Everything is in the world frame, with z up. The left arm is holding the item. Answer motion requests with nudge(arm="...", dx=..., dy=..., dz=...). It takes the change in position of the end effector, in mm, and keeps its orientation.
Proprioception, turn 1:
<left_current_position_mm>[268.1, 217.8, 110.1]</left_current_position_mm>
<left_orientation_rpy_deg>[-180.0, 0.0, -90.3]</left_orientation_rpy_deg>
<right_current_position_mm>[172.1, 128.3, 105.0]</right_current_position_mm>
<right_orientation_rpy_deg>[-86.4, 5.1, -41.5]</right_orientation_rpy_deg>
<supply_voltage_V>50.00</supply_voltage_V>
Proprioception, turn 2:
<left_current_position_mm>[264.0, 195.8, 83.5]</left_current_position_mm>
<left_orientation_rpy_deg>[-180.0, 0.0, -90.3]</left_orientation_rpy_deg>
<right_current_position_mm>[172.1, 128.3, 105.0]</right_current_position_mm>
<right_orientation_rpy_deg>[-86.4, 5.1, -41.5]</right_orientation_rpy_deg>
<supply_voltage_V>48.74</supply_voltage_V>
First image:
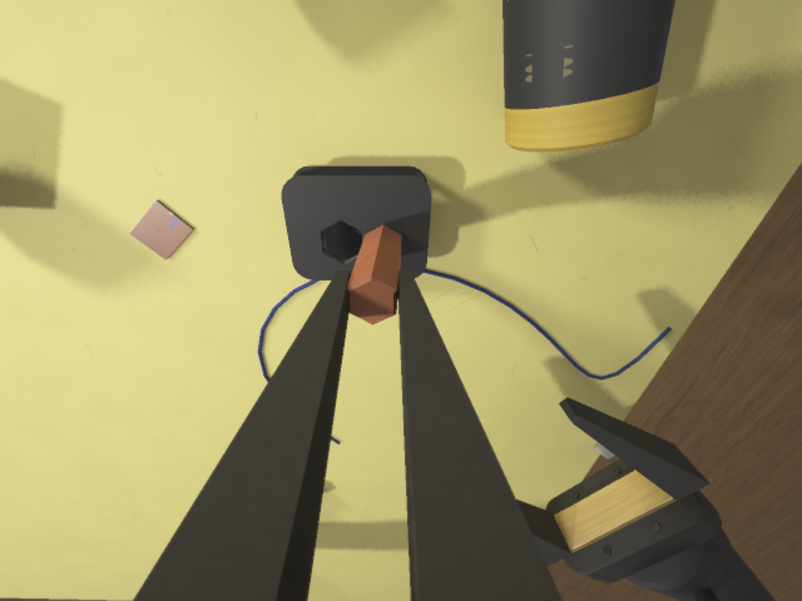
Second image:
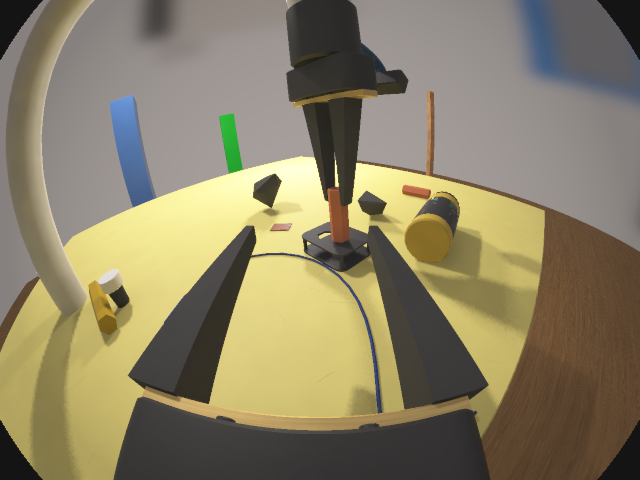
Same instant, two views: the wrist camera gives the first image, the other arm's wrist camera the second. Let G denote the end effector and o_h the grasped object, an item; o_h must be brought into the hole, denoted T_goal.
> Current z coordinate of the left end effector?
83.5 mm
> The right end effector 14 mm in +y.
nudge(arm="right", dx=0.0, dy=14.0, dz=0.0)
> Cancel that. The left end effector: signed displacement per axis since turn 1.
[-4.1, -22.0, -26.6]
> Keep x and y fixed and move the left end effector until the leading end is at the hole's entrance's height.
nudge(arm="left", dx=0.0, dy=0.0, dz=-2.2)
